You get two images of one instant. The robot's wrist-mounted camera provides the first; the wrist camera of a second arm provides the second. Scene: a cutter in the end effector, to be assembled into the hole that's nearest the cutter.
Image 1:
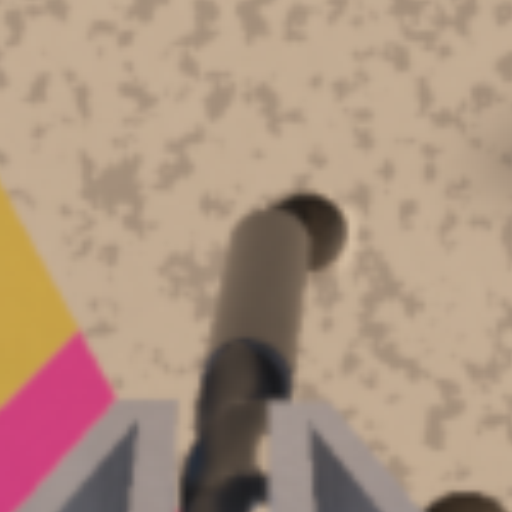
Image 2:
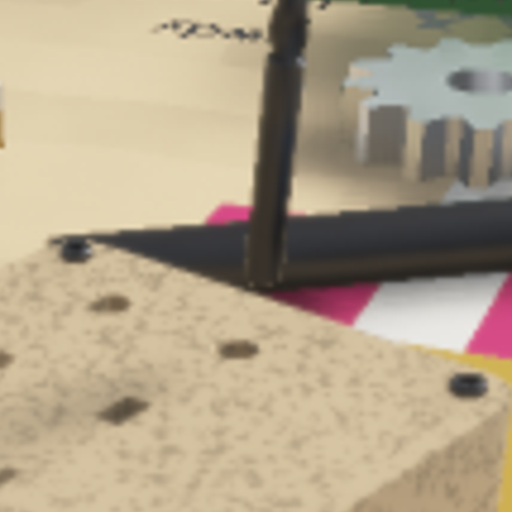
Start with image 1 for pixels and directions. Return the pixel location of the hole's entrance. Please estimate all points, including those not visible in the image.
[306, 235]

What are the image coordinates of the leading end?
[269, 246]

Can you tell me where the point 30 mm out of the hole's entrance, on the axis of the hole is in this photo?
[309, 399]

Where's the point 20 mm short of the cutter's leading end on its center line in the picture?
[253, 344]

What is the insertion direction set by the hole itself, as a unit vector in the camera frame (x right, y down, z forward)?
[-0.06, -0.30, 0.95]

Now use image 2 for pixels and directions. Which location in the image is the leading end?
[262, 280]

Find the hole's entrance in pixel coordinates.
[235, 349]

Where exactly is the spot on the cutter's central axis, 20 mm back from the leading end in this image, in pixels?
[279, 119]

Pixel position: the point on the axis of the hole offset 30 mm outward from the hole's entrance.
[246, 112]

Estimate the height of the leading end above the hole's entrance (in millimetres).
9.6

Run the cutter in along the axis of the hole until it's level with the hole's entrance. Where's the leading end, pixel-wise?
[258, 352]

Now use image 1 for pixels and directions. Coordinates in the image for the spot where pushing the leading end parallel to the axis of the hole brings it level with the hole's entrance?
[270, 199]

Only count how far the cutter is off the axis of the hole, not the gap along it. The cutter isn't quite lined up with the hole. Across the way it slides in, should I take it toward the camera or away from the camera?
away

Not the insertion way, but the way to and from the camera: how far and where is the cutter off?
2.1 mm too close to the camera

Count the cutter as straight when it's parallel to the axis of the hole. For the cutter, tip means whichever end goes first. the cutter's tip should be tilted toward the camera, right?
yes

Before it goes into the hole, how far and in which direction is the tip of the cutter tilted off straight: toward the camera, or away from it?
2° away from the camera

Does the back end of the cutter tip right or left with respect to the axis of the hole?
left

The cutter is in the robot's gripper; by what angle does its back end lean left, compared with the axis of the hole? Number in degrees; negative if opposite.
2
